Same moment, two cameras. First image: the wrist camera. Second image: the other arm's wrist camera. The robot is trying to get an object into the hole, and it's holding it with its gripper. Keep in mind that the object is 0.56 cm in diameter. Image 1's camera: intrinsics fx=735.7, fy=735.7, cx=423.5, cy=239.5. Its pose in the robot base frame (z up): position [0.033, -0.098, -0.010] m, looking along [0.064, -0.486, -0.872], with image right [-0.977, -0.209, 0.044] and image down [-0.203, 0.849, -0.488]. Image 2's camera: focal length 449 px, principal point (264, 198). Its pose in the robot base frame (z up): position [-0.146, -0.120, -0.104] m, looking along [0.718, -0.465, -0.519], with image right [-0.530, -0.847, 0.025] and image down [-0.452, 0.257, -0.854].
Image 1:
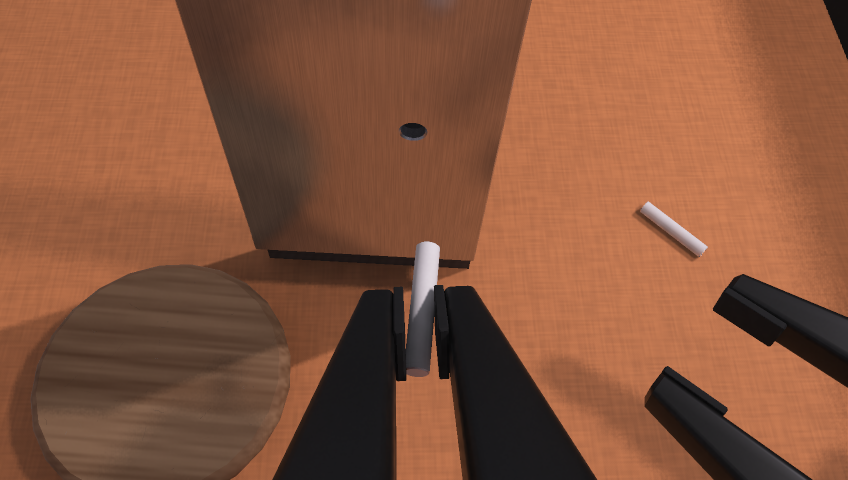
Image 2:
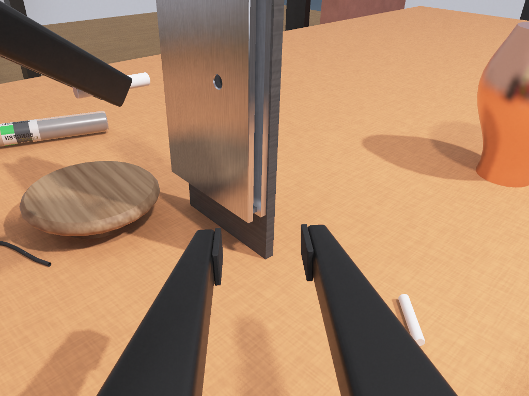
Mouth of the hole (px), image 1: (413, 131)
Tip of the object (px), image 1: (428, 246)
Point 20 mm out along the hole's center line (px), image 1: (409, 193)
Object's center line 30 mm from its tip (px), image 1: (416, 368)
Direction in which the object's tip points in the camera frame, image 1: [0.08, -0.87, 0.49]
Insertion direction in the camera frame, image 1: [0.04, -0.87, 0.49]
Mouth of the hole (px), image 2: (217, 81)
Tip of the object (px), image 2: (147, 78)
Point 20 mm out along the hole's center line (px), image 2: (183, 89)
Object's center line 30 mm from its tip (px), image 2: (77, 91)
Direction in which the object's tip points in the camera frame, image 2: [0.77, -0.31, 0.55]
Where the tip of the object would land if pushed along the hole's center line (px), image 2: (223, 63)
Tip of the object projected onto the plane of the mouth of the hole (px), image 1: (433, 109)
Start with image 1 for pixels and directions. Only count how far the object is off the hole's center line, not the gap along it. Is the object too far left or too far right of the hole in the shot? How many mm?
Right, 5.2 mm
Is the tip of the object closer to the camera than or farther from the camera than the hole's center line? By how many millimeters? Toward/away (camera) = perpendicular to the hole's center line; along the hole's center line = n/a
Closer, 10.0 mm
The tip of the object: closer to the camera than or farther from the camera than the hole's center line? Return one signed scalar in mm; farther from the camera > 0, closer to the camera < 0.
-10.0
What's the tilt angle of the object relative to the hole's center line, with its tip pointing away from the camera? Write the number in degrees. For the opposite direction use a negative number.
0.1
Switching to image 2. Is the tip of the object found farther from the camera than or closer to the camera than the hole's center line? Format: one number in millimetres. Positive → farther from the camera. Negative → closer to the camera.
-8.2
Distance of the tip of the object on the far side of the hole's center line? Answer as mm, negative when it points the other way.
-8.2
